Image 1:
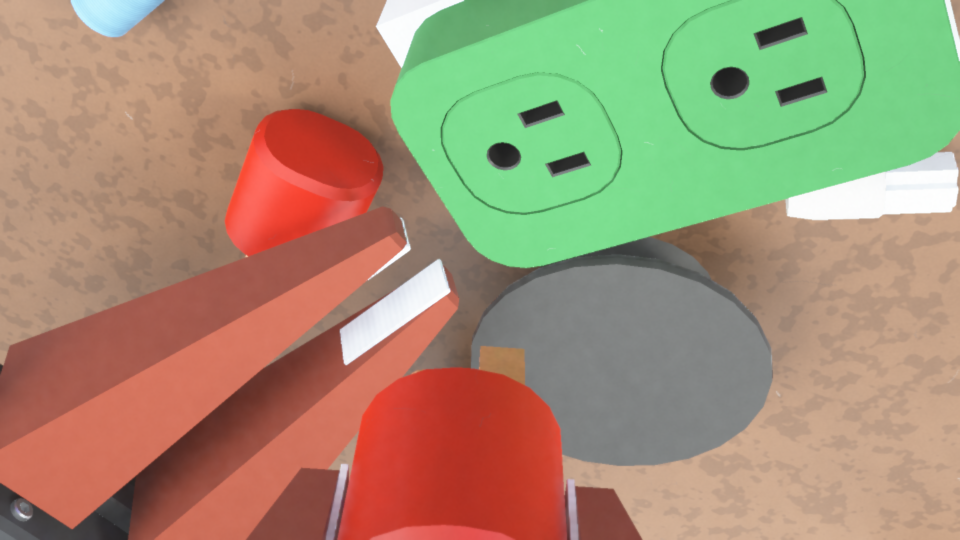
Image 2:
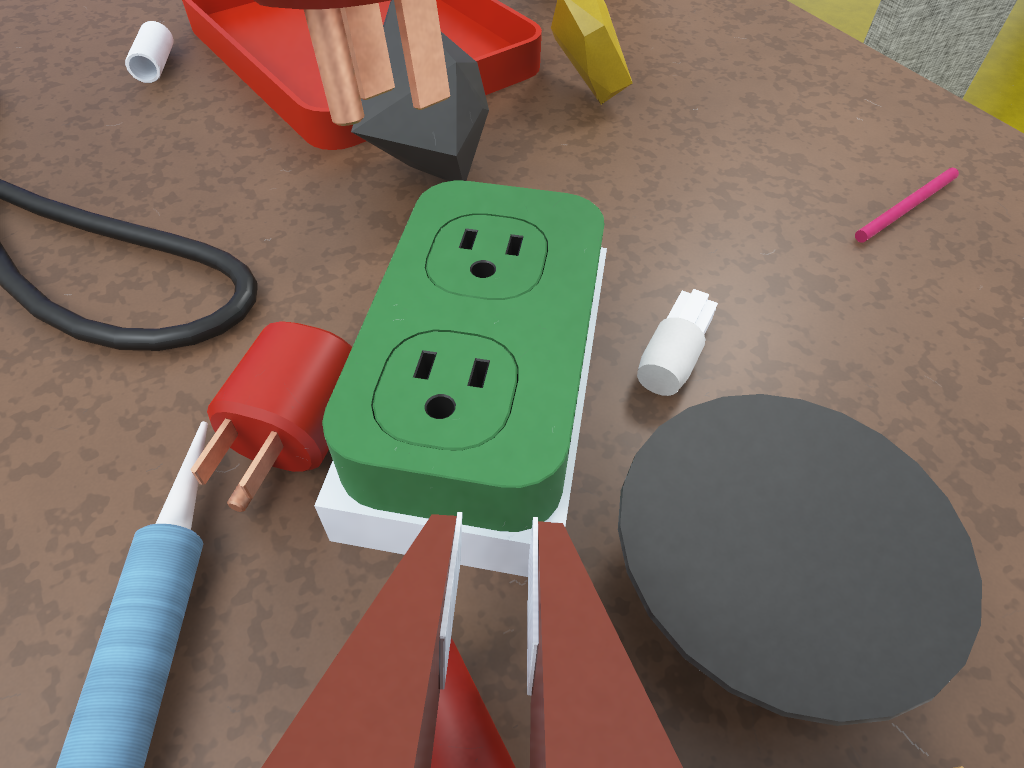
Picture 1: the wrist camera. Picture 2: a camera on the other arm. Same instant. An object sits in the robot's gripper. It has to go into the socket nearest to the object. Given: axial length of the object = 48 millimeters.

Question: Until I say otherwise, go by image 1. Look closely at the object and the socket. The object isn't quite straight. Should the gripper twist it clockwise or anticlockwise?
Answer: anticlockwise

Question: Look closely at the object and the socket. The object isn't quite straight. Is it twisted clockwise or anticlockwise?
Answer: clockwise

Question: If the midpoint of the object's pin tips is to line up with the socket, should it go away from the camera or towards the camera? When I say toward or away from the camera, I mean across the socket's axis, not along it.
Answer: away

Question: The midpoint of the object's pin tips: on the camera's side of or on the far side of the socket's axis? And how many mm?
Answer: 5 mm to the camera's side

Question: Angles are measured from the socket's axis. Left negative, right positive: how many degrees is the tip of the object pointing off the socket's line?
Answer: -5°

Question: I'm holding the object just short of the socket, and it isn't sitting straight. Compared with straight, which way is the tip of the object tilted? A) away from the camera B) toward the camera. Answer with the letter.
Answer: A

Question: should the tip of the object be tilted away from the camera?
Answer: no
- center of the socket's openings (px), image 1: [530, 147]
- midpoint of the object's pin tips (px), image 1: [464, 383]
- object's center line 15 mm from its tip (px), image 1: [459, 450]
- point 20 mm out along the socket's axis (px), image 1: [518, 213]
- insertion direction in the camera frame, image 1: [0.14, -0.68, 0.72]
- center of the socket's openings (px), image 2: [446, 385]
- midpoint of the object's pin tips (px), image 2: [379, 109]
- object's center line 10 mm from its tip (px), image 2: [364, 37]
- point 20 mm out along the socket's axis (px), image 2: [440, 324]
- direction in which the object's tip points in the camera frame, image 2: [0.10, 0.78, 0.62]
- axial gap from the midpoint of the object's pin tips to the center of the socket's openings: 66 mm
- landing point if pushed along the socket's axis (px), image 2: [419, 382]
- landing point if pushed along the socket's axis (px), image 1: [516, 123]

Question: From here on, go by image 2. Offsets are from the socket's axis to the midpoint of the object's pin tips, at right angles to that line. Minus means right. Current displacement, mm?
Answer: 6 mm

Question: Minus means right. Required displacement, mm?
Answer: -6 mm
